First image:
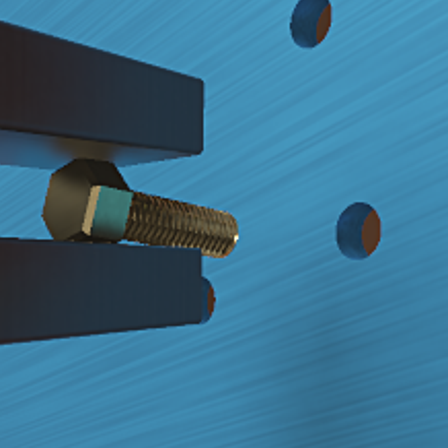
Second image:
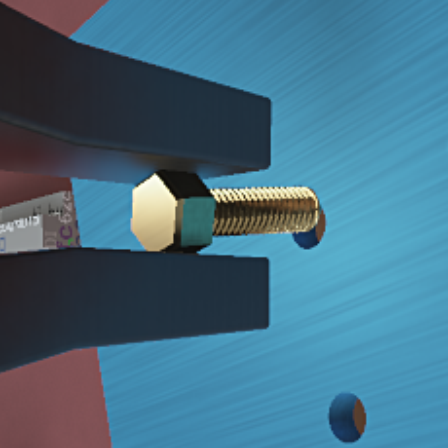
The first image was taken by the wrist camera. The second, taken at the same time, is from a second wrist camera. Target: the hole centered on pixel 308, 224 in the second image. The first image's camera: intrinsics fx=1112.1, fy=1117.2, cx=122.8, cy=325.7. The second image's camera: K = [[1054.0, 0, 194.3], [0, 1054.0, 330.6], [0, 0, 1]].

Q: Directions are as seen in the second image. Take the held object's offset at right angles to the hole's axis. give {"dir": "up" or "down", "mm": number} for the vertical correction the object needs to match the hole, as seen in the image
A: {"dir": "down", "mm": 2.1}
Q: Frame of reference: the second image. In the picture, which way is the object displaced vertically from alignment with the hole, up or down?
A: Up
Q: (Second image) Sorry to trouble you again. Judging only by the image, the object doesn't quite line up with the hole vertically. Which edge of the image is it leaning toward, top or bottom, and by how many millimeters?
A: Top, 2.1 mm
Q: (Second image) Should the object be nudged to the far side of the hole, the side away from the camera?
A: Yes
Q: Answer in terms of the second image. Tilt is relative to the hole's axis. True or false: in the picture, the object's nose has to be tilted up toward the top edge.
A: False
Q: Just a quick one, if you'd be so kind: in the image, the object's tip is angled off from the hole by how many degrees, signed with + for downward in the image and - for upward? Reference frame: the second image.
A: -6°
